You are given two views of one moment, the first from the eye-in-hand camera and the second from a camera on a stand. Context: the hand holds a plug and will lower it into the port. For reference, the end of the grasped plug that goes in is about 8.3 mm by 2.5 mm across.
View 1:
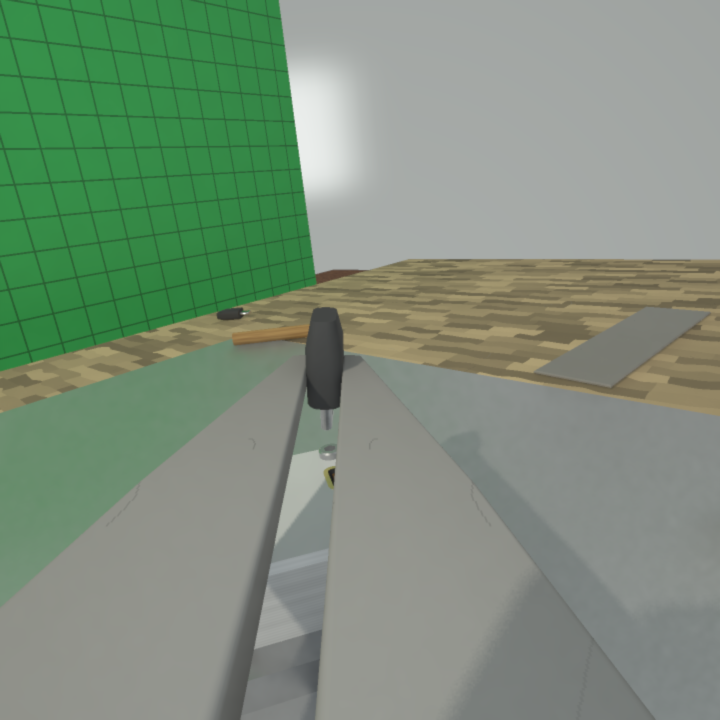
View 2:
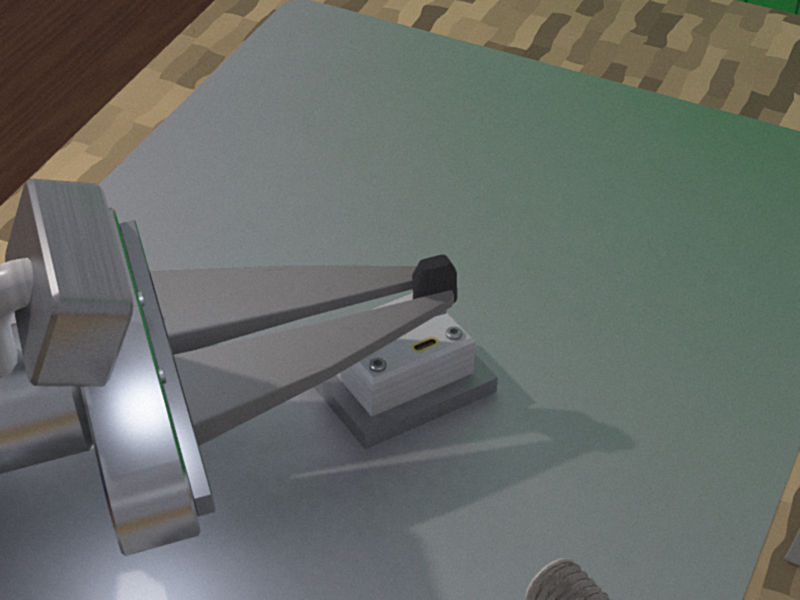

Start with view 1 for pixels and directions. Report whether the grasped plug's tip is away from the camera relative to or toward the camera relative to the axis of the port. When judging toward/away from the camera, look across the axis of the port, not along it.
Away

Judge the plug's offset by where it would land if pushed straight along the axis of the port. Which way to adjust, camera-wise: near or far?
Near.

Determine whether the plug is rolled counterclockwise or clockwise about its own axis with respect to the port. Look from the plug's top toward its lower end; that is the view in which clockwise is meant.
Clockwise

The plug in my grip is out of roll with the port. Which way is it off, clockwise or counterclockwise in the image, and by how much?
Clockwise, by 15.0°.

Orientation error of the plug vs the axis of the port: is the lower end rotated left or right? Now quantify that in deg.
Left, 5.3°

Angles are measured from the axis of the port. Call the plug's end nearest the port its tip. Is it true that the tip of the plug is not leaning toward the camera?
Yes

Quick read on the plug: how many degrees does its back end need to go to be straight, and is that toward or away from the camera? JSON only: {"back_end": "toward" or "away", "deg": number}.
{"back_end": "away", "deg": 6.2}

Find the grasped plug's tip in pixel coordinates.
[327, 421]

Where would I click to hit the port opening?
[336, 477]

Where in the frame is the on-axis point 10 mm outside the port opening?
[331, 438]

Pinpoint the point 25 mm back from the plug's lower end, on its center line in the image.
[324, 319]

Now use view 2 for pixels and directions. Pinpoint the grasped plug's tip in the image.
[435, 314]

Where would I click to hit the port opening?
[425, 344]

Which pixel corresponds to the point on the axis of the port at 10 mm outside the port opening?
[426, 323]

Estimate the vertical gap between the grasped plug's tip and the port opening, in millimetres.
13 mm

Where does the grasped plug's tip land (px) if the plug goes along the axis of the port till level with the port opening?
[434, 341]

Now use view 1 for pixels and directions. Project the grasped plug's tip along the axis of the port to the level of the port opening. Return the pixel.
[334, 469]

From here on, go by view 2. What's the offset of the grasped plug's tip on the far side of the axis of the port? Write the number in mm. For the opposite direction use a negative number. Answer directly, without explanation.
+2

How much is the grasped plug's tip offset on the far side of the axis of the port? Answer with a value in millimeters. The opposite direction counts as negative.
+2
